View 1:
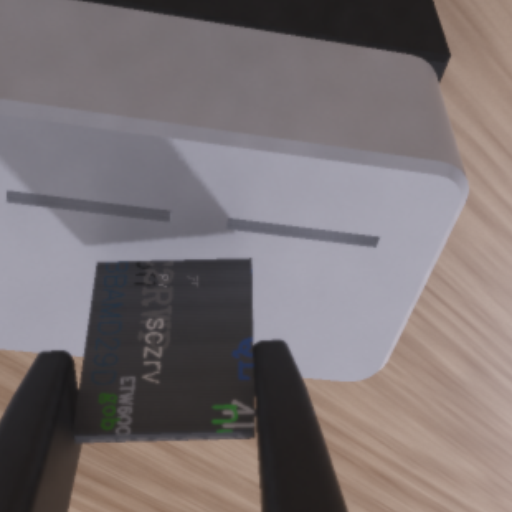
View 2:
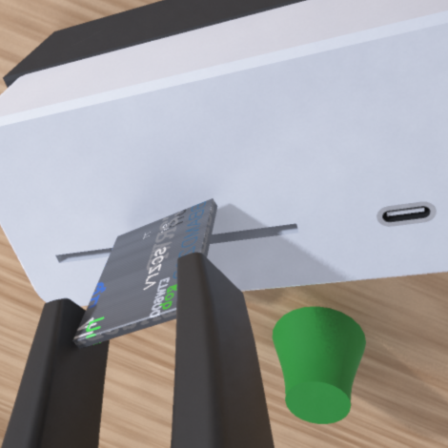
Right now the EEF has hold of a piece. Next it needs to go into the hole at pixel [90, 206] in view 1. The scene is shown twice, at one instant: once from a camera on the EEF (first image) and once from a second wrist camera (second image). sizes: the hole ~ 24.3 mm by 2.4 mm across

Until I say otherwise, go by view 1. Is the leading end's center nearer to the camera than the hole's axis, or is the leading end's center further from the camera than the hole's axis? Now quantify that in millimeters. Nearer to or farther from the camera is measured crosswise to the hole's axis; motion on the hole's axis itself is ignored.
8.7 mm further
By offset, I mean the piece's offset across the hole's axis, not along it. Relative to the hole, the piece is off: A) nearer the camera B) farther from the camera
B
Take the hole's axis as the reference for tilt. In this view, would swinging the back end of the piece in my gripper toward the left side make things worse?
Yes
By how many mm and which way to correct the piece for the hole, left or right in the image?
13.3 mm left
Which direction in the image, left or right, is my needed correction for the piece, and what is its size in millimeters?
Left, 13.3 mm
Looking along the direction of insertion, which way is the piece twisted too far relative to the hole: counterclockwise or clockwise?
counterclockwise
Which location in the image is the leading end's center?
(175, 263)
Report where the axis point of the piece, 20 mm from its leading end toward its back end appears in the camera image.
(168, 365)
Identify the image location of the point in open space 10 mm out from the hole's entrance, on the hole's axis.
(84, 254)
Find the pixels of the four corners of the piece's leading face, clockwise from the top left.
(96, 260), (252, 257), (252, 266), (98, 270)
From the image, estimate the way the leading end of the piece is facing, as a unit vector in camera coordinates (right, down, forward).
[-0.02, -0.71, 0.70]
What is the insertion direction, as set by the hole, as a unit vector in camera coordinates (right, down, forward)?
[-0.05, -0.71, 0.70]
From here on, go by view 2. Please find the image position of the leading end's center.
(165, 221)
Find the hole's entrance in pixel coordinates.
(240, 235)
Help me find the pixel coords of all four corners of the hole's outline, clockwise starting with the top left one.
(184, 238), (296, 223), (299, 232), (187, 246)
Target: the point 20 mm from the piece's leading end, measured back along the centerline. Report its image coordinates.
(146, 282)
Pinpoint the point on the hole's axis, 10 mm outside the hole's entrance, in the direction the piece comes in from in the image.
(234, 265)
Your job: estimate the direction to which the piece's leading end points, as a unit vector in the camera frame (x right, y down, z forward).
[0.21, -0.52, 0.83]
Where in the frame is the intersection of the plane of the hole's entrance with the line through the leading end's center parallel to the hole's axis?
(168, 215)
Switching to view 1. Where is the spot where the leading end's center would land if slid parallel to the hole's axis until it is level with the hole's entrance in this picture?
(175, 253)
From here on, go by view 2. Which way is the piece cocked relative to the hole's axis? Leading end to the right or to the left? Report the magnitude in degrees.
1° left
